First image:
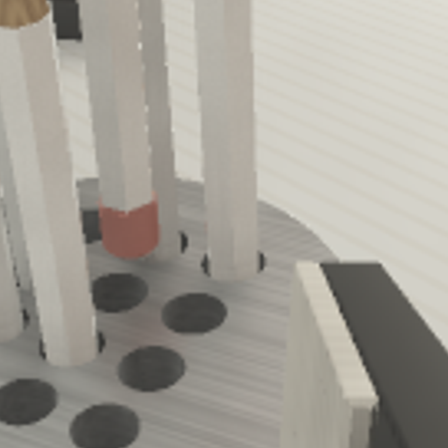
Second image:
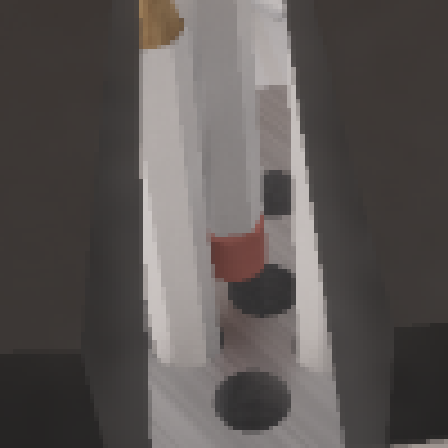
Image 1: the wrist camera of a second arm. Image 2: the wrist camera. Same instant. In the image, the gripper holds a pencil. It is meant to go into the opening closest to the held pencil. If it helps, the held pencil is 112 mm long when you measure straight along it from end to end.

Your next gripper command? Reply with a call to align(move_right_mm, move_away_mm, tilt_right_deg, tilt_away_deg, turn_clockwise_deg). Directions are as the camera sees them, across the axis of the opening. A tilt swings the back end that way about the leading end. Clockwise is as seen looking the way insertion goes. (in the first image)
align(-3.9, -2.5, -1, 1, 0)
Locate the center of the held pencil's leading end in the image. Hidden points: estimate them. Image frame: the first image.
[131, 244]
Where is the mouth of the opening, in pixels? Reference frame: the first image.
[116, 292]
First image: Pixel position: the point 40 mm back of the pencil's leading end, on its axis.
[112, 50]
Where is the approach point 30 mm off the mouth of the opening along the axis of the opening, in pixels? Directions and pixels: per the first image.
[99, 157]
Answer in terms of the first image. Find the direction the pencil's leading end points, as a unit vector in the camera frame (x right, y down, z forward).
[0.11, 0.71, 0.70]
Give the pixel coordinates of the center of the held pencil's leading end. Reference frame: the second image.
[234, 262]
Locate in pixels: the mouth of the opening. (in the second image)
[263, 289]
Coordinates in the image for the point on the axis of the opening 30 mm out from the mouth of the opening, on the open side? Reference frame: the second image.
[256, 164]
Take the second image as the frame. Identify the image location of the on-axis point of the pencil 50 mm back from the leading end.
[213, 17]
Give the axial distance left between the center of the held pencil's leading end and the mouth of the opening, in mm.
8.8 mm
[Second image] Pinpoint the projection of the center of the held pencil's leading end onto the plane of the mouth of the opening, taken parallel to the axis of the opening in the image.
[237, 296]
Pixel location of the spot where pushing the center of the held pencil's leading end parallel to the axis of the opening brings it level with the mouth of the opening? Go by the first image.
[135, 281]
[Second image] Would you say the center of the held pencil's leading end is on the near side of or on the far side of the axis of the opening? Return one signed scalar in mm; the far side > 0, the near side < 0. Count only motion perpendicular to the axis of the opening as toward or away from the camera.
-1.1
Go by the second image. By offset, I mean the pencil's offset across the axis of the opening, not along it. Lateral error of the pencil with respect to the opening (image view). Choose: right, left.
Left
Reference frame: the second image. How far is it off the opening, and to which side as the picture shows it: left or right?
4.5 mm to the left
